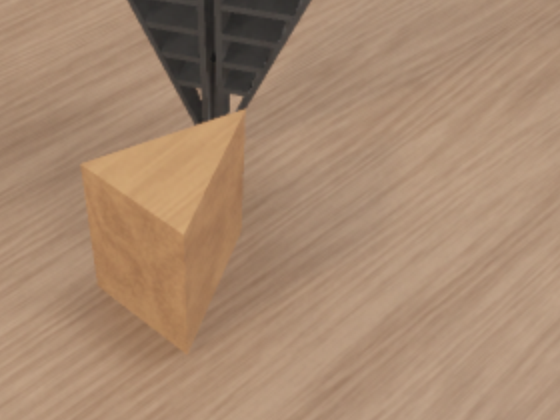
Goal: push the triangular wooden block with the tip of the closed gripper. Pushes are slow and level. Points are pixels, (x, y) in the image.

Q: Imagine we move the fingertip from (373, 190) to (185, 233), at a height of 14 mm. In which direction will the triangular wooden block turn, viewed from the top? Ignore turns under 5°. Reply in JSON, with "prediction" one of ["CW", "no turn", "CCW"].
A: {"prediction": "CCW"}
